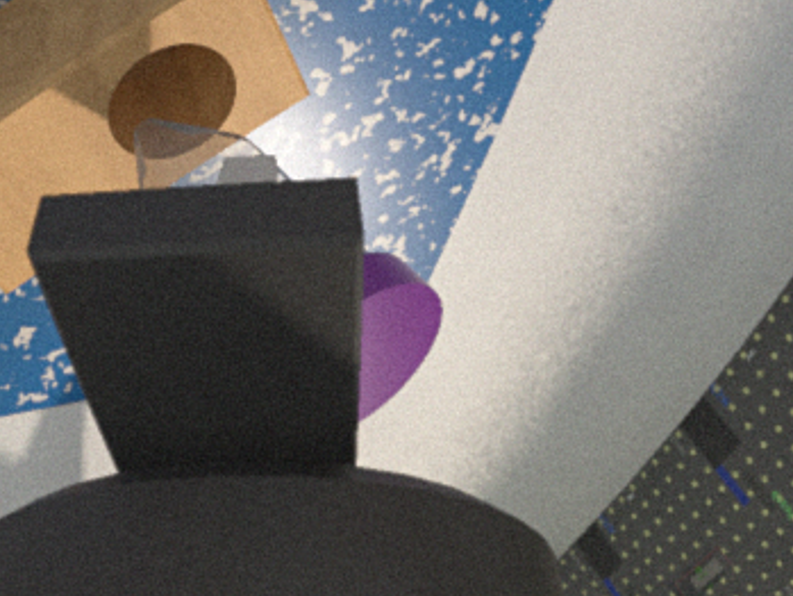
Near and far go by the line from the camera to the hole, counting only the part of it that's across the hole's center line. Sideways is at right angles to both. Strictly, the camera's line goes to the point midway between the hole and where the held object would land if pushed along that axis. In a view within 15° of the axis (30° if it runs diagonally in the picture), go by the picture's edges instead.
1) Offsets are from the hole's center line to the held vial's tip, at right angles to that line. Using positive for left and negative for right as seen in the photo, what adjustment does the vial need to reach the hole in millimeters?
-6 mm
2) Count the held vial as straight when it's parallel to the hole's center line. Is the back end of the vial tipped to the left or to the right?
right
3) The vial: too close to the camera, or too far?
Too far
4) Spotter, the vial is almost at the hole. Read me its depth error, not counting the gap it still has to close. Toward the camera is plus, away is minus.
-1 mm
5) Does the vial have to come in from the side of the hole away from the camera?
Yes
